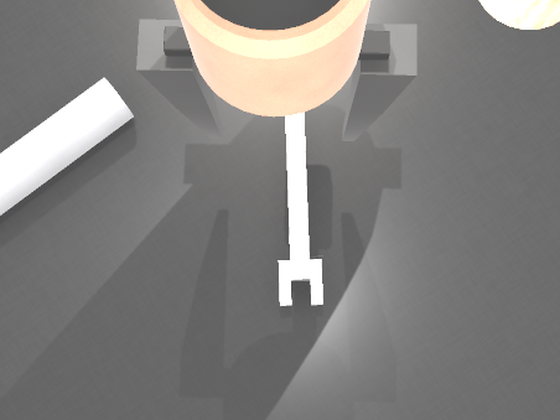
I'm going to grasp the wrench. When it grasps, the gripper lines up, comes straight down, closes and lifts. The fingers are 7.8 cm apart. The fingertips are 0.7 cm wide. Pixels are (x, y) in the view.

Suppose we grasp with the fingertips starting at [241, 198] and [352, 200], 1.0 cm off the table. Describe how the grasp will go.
The fingers miss it, and close on air.
